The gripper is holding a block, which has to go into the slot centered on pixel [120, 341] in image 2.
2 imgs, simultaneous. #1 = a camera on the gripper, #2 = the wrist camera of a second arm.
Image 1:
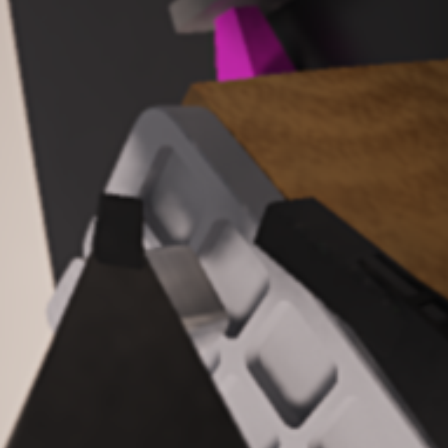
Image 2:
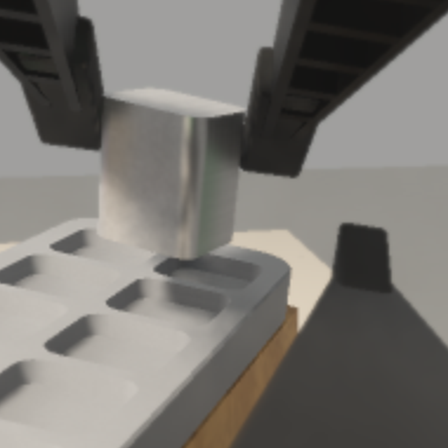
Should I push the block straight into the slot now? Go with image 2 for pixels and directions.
No. Turn the block 8 degrees anticlockwise, as seen from its back end. Shift the block 7.1 mm to the left and 16.7 mm toward the viewer. Then guide it straight in.
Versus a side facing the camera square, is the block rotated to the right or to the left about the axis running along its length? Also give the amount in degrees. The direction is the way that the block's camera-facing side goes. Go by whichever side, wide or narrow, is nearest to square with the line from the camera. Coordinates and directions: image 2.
Left, 29 degrees
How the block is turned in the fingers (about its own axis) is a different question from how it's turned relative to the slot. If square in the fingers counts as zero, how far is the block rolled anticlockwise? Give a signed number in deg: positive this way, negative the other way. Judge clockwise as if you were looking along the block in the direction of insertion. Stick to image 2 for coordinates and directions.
-27
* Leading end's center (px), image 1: [185, 307]
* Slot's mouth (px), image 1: [288, 366]
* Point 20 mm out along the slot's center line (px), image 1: [210, 387]
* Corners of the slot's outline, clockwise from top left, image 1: [284, 292], [344, 374], [292, 436], [239, 358]
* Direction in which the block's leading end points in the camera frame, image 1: [0.82, -0.16, 0.55]
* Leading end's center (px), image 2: [167, 236]
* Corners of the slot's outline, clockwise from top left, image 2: [34, 349], [90, 310], [196, 334], [153, 376]
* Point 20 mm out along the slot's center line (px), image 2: [125, 228]
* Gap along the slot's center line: 14.3 mm
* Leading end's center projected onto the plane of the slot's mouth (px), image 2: [162, 309]
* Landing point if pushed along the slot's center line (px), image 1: [240, 296]
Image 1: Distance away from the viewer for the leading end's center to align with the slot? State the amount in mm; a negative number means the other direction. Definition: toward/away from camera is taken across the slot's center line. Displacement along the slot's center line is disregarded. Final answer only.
-9.1
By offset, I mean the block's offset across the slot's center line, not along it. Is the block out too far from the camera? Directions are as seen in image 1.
Yes
